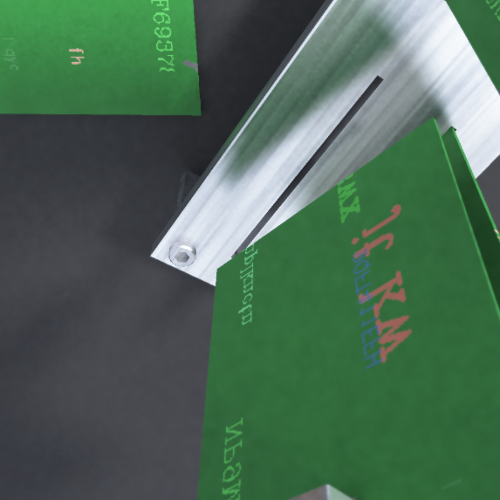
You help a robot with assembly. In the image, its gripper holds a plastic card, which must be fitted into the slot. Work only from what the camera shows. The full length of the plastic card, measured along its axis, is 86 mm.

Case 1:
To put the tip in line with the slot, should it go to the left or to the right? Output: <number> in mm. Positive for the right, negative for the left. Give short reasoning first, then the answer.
Tip at (317, 200), slot at (300, 176)
Gap along the axis ≈ 15.9 mm
Pushed straight in, it lands at (312, 156)
Its miss has a component of 14.1 px to the right
Scale that way ≈ 4.7 px/mm
Offset = 14.1 / 4.7 = 3.0 mm
Answer: -3.0

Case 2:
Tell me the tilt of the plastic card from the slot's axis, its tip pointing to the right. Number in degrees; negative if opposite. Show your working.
Tip at (317, 200)
50 mm back along its center line: (334, 417)
If it were straight, that would be at (338, 408)
The difference has a component of 5.1 px to the left
At about 7.22 px/mm, that's 5.1 / 7.22 = 0.7 mm
Its back end leans asin(0.7 / 50) = 1° that way, so its tip points to the right
Answer: 1

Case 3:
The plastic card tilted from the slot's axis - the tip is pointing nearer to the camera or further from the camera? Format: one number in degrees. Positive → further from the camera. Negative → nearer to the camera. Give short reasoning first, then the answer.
Tip at (317, 200)
50 mm back along its center line: (334, 417)
If it were straight, that would be at (338, 408)
The difference has a component of 9.3 px further from the camera
At about 4.49 px/mm, that's 9.3 / 4.49 = 2.1 mm
Its back end leans asin(2.1 / 50) = 2° that way, so its tip points nearer to the camera
Answer: -2

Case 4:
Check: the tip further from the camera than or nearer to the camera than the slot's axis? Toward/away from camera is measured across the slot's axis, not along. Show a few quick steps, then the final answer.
Tip at (317, 200), slot at (300, 176)
Gap along the axis ≈ 15.9 mm
Pushed straight in, it lands at (312, 156)
Its miss has a component of 18.4 px nearer to the camera
Scale that way ≈ 4.02 px/mm
Offset = 18.4 / 4.02 = 4.6 mm
Answer: nearer

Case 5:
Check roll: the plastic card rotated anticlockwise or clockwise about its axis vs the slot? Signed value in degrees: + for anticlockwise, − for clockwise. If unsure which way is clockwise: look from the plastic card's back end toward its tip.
-14

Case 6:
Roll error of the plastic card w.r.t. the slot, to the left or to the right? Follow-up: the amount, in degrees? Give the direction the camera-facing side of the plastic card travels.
14° right

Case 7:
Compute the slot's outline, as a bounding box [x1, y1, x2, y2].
[232, 78, 381, 258]

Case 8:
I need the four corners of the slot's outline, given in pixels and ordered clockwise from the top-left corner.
(375, 78), (381, 82), (238, 258), (232, 255)

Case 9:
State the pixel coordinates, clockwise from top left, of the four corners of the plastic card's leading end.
(221, 265), (426, 120), (429, 124), (224, 267)

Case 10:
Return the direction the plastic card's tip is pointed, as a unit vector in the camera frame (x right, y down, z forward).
[-0.04, -0.68, 0.73]

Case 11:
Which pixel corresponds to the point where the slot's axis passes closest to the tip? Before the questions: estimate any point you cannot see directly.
(303, 220)

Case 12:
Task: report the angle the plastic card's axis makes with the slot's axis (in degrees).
2

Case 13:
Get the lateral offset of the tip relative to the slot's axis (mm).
5.5
